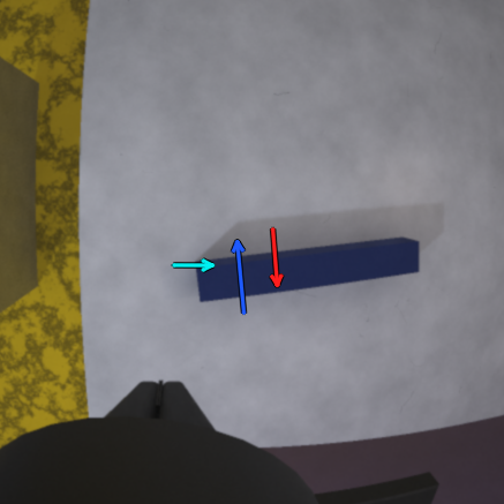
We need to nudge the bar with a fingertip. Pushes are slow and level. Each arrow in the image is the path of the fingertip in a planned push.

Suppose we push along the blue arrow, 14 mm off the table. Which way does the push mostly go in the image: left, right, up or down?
up

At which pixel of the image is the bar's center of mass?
(312, 266)

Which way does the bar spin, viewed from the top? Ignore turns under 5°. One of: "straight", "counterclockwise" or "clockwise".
clockwise
